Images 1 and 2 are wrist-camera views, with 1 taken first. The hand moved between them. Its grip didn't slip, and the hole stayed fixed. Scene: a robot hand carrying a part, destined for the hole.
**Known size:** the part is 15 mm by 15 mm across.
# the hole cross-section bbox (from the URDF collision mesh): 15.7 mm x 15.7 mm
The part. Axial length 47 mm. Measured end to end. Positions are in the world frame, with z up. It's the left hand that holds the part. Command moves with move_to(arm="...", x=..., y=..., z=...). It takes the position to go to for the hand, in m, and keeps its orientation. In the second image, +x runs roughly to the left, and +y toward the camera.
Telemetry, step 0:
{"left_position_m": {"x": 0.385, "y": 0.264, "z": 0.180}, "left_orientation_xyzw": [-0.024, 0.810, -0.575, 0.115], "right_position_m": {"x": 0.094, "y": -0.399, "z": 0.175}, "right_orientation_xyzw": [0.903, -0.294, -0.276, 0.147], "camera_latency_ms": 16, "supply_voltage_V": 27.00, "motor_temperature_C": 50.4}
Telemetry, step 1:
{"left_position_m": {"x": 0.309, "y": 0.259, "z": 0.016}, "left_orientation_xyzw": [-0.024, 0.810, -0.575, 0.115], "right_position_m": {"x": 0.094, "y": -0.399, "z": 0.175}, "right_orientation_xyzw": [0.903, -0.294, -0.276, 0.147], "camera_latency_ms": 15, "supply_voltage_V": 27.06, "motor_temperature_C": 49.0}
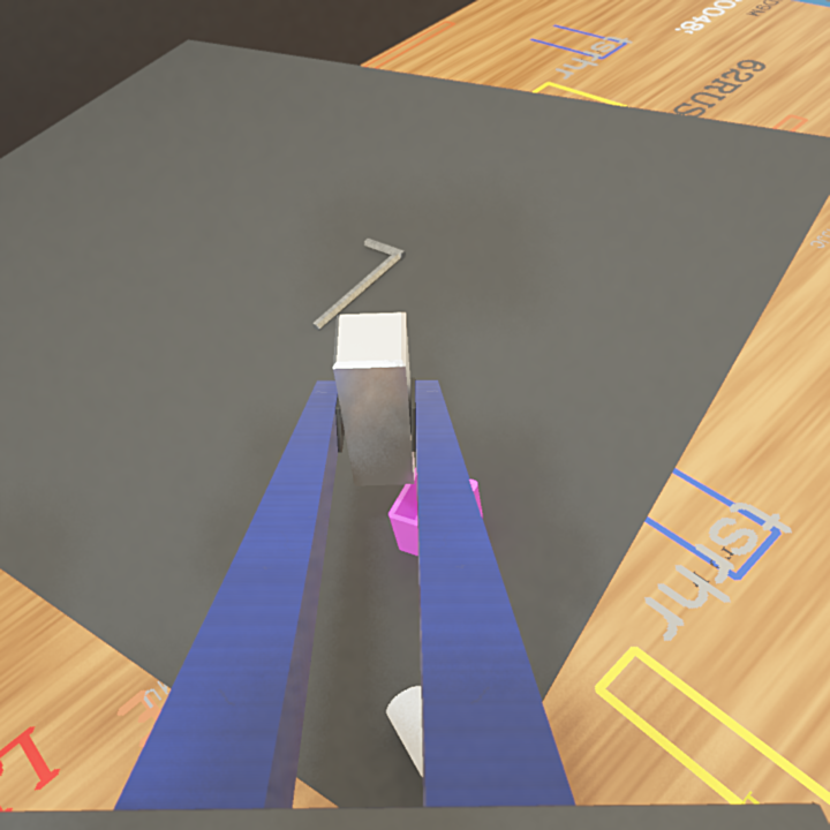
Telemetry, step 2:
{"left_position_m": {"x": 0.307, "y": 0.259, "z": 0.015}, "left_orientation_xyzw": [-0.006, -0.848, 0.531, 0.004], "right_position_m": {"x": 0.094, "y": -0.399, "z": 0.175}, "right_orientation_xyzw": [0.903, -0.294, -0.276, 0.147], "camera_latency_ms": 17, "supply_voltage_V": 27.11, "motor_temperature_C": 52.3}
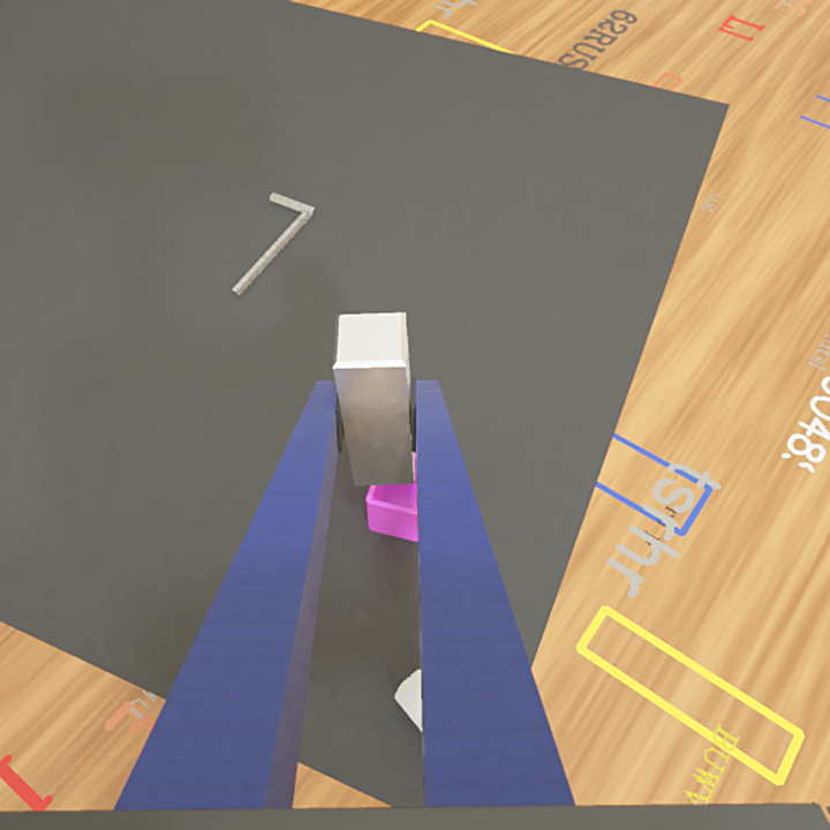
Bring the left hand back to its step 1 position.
move_to(arm="left", x=0.309, y=0.259, z=0.016)
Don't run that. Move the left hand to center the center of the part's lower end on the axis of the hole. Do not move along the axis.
move_to(arm="left", x=0.301, y=0.258, z=0.015)
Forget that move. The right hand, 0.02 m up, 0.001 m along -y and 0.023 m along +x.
move_to(arm="right", x=0.117, y=-0.400, z=0.195)
